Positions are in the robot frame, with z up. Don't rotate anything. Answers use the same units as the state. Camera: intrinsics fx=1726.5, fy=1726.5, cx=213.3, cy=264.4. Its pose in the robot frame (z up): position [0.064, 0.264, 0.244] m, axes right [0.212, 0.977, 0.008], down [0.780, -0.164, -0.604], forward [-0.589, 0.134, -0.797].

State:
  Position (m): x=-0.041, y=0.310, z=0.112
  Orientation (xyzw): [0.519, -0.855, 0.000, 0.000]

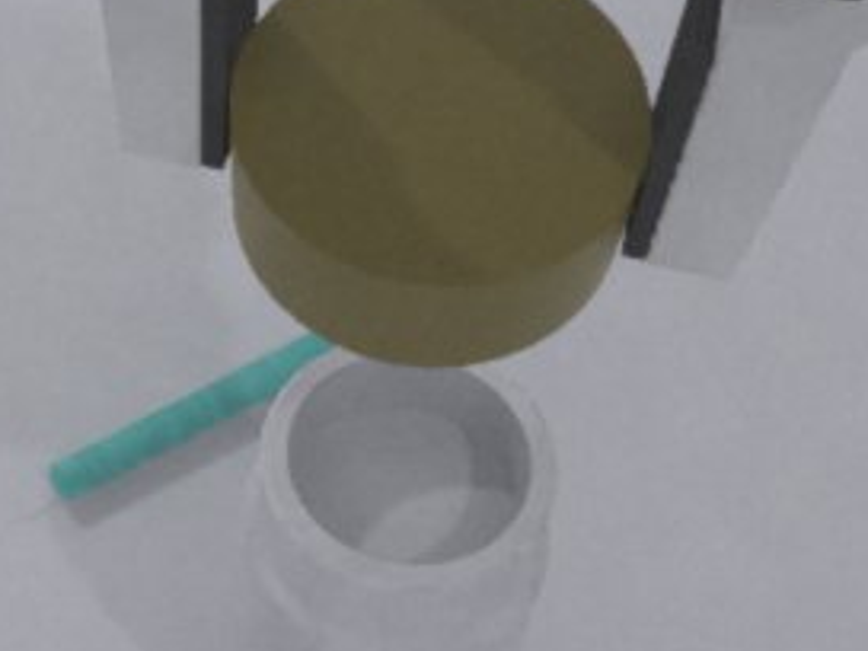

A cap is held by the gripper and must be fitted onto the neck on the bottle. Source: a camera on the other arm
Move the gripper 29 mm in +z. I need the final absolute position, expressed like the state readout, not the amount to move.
x=-0.041, y=0.310, z=0.141

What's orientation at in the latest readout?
[0.519, -0.855, 0.000, 0.000]

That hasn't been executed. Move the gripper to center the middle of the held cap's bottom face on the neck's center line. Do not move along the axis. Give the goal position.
x=-0.034, y=0.310, z=0.112
